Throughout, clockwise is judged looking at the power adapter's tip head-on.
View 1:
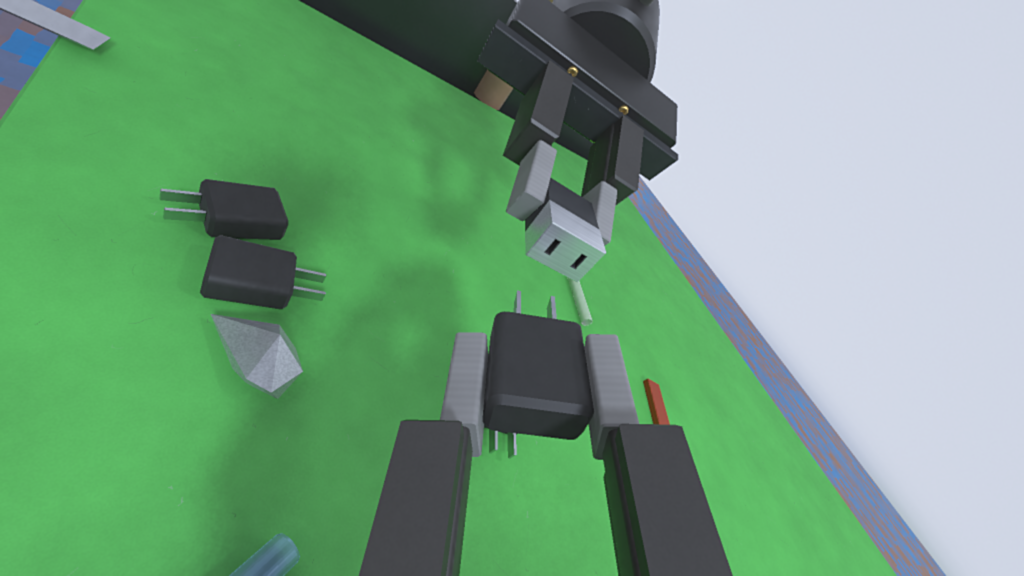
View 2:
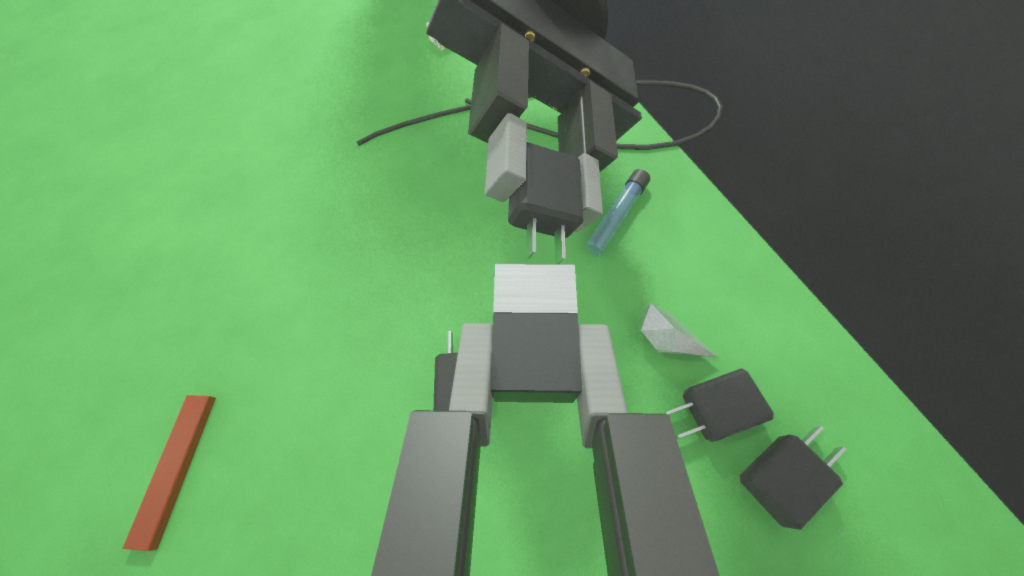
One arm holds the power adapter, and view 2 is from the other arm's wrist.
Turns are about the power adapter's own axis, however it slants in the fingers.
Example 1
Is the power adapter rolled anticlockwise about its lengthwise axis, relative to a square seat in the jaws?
Yes
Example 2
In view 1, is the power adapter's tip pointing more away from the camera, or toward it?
Away
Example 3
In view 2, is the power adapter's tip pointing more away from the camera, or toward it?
Toward
